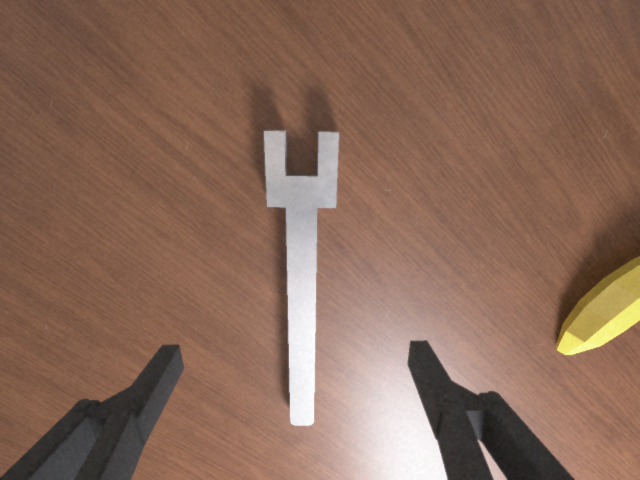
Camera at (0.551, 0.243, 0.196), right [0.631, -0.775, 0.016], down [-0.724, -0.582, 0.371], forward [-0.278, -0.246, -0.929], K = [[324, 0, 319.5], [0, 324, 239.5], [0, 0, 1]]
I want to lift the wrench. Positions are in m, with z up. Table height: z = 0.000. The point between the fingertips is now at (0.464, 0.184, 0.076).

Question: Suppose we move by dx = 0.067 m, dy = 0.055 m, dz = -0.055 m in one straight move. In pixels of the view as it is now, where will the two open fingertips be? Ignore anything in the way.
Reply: (195, 149) and (397, 147)

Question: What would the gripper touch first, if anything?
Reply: Nothing

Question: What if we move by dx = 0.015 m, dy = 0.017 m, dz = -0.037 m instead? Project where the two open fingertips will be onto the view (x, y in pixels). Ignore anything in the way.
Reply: (193, 276) and (386, 273)

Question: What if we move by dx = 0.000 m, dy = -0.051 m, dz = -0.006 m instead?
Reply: (272, 396) and (474, 392)

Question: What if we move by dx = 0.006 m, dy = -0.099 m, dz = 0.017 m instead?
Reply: (355, 475) and (570, 470)

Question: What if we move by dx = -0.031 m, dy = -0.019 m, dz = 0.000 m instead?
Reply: (183, 414) and (391, 410)
